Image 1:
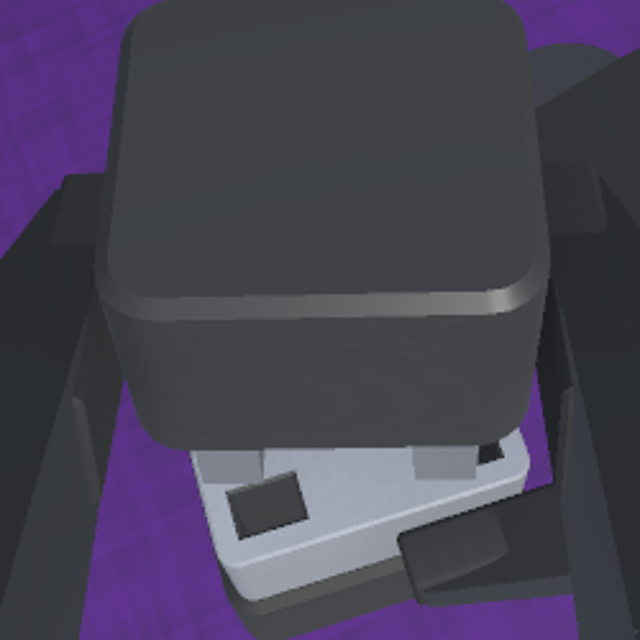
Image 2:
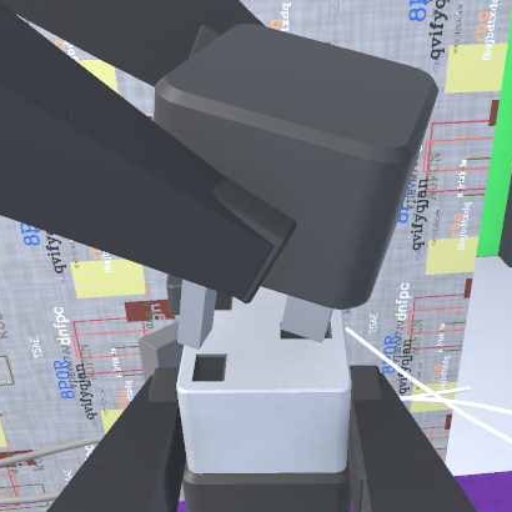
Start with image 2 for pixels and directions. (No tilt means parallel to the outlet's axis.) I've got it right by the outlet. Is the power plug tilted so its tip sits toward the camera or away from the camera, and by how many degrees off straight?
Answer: Tip away from the camera, 4°
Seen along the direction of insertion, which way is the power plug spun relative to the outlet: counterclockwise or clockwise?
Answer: It's spun clockwise.
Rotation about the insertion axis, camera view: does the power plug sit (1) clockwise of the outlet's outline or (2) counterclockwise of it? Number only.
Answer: 1
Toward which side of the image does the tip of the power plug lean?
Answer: Left
